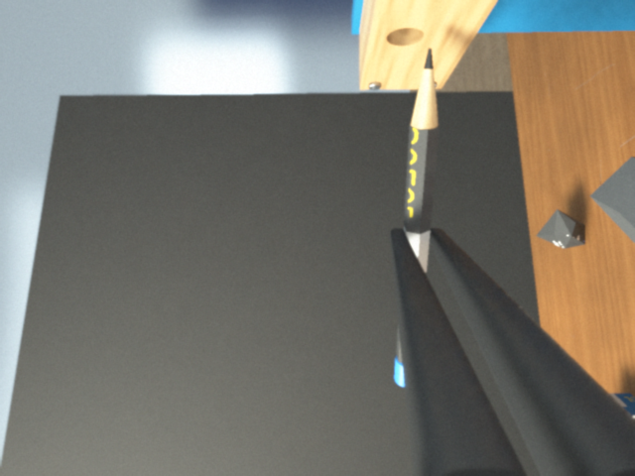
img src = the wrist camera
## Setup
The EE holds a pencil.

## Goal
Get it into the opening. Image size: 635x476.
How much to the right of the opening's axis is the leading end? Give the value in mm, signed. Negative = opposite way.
+7.4
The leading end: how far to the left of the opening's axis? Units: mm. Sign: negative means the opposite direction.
-7.4
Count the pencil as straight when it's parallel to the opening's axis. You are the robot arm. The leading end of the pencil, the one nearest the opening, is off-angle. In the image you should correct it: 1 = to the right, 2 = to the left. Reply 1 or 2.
2
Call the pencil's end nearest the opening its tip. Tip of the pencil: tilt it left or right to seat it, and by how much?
Left by 5°
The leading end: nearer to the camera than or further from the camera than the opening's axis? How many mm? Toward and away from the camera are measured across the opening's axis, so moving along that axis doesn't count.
nearer, 5.6 mm
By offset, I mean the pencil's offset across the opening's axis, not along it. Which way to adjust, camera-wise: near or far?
Far.
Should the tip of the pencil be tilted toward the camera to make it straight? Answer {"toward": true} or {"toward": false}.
{"toward": false}
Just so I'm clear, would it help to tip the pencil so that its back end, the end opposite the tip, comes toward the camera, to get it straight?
Yes
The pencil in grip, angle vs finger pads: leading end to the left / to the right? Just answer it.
left
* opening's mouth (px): (405, 37)
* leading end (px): (430, 48)
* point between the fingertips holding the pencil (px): (415, 233)
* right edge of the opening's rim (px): (424, 35)
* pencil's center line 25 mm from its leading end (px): (424, 129)
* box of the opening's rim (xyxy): [386, 27, 424, 46]
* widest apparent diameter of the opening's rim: 38 px
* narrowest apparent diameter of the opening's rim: 18 px
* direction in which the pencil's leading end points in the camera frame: [-0.05, -0.86, -0.50]
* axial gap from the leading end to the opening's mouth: 7.0 mm
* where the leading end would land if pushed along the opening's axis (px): (429, 25)
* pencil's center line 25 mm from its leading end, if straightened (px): (431, 130)
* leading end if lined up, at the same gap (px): (405, 58)
